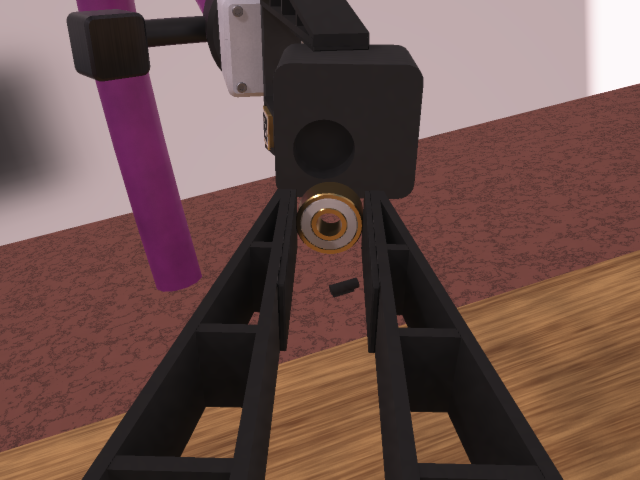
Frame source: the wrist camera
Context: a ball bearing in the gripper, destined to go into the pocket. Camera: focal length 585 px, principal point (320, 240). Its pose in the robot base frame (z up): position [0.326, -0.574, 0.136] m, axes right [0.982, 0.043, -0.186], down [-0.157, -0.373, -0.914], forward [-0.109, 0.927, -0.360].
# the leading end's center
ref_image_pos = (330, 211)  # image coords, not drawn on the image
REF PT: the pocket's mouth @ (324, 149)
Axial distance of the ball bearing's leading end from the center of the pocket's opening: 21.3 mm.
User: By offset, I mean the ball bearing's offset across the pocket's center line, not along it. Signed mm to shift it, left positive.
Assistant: 2.3 mm

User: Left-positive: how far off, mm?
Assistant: -2.3 mm

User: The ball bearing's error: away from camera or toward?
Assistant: Away from the camera.

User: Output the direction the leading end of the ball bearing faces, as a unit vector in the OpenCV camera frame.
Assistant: [0.08, -0.47, 0.88]

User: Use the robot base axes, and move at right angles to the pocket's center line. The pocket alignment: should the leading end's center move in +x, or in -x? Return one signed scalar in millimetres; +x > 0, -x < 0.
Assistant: -0.4

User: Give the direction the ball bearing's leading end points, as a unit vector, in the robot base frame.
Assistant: [0.05, 0.99, 0.10]

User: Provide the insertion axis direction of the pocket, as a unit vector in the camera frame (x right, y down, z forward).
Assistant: [0.02, -0.47, 0.88]

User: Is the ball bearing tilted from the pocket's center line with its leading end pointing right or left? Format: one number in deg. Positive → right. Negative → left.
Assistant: 3.0

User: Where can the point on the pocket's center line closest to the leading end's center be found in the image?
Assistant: (322, 178)

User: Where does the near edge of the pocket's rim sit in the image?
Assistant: (324, 119)

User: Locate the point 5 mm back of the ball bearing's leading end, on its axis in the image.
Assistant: (329, 220)

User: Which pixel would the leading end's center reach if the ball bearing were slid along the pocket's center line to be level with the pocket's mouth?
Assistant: (331, 180)

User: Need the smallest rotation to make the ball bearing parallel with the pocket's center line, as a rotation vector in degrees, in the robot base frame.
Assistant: [0, 0, 3]

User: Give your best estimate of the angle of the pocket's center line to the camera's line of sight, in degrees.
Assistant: 19.2°

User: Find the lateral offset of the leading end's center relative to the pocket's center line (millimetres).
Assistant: 9.2 mm
